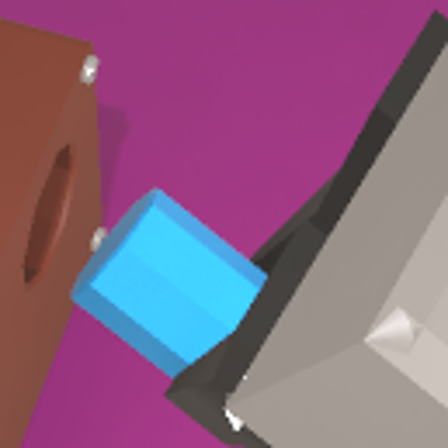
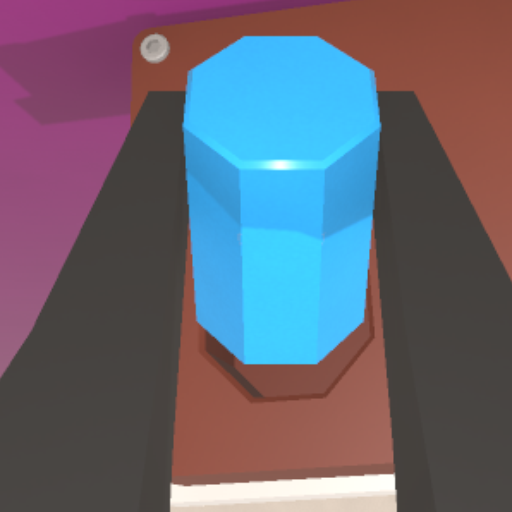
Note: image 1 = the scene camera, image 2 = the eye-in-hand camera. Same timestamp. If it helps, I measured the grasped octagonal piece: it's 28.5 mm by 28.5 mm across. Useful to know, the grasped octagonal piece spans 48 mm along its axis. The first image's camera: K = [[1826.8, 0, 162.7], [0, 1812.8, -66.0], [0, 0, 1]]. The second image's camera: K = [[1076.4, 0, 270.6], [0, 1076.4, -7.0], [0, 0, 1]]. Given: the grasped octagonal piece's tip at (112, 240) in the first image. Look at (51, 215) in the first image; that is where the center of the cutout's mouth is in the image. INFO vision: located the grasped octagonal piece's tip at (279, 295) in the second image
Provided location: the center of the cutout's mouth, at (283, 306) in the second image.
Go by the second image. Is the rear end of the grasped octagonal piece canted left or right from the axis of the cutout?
Right
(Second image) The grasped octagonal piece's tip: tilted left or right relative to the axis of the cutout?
Left
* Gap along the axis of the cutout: 1.5 cm
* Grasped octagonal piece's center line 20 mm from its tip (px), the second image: (280, 220)
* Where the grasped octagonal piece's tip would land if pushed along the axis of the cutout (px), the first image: (46, 222)
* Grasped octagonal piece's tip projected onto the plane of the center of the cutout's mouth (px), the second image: (297, 312)
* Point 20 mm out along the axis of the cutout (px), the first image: (135, 239)
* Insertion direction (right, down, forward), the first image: [-0.95, -0.24, 0.18]
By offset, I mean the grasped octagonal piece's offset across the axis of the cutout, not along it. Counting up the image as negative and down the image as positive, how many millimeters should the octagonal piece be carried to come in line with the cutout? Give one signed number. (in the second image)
-1 mm
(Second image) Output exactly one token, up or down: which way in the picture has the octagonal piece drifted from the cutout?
down
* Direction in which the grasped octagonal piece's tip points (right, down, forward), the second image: [0.00, 0.79, 0.61]
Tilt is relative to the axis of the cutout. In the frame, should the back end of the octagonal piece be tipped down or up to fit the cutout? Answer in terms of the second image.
down
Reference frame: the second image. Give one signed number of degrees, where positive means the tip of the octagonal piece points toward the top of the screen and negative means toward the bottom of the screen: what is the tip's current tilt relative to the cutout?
-24.8
